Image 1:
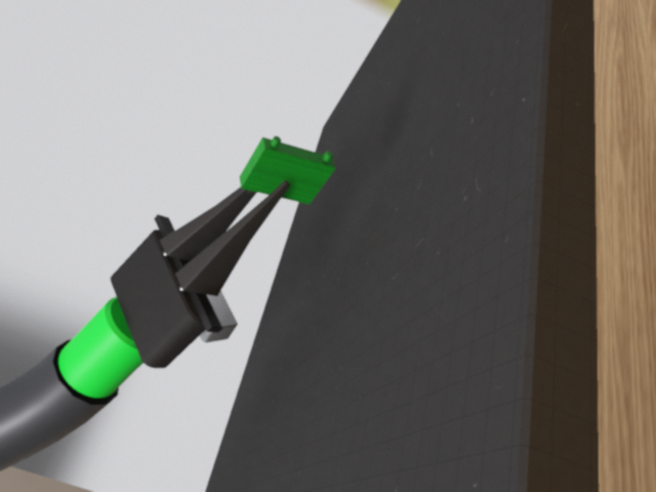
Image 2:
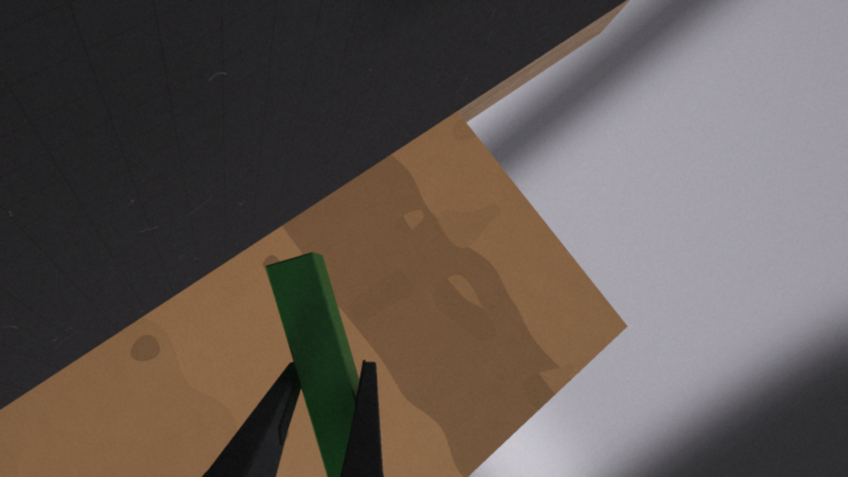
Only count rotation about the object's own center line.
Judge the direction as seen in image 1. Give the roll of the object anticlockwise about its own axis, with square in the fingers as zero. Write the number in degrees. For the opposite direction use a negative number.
-17
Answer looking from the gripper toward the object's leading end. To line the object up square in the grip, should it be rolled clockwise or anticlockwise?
clockwise
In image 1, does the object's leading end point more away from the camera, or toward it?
toward
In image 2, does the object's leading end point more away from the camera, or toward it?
away
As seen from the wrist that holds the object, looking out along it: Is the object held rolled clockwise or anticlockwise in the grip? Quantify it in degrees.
17° anticlockwise
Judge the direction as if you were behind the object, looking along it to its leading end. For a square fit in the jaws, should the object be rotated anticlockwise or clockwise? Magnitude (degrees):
17° clockwise
